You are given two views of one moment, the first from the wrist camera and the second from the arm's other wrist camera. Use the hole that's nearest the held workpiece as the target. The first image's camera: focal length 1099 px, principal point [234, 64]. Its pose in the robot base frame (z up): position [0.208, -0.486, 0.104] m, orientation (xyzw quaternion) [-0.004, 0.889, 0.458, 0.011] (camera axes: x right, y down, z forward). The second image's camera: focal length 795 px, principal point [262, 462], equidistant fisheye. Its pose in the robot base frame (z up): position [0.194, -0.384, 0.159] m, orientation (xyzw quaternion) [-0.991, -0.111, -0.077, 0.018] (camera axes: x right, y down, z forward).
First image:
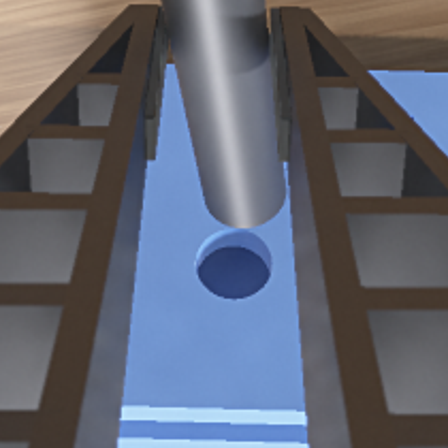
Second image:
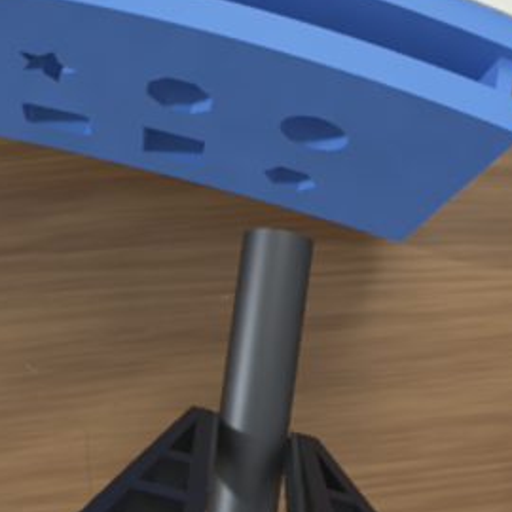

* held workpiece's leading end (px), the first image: [245, 192]
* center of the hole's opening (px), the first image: [234, 263]
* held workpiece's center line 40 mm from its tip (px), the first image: [216, 18]
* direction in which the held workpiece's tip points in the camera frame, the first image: [0.10, 0.64, 0.76]
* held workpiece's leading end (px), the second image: [278, 238]
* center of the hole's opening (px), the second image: [313, 133]
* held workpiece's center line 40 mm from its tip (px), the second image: [249, 456]
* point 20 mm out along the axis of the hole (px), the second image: [289, 227]
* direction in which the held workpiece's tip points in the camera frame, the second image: [0.13, -0.99, -0.04]
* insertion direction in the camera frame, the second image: [0.24, -0.97, 0.06]
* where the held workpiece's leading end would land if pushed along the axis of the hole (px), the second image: [305, 135]
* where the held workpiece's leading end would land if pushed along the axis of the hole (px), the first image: [241, 254]
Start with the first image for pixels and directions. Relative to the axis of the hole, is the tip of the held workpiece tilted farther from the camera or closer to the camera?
closer
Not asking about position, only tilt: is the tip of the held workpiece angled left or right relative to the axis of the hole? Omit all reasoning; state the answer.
right
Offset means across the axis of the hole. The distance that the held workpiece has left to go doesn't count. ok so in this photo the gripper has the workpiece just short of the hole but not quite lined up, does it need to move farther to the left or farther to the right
farther to the left
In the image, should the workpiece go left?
Yes
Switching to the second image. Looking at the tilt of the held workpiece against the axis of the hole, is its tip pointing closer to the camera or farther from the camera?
closer
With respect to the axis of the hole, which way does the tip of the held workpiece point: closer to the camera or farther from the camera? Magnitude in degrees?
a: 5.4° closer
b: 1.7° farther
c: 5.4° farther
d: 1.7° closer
a
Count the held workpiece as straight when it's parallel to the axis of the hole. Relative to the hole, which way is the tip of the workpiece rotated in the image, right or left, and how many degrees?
Left, 6.3 degrees
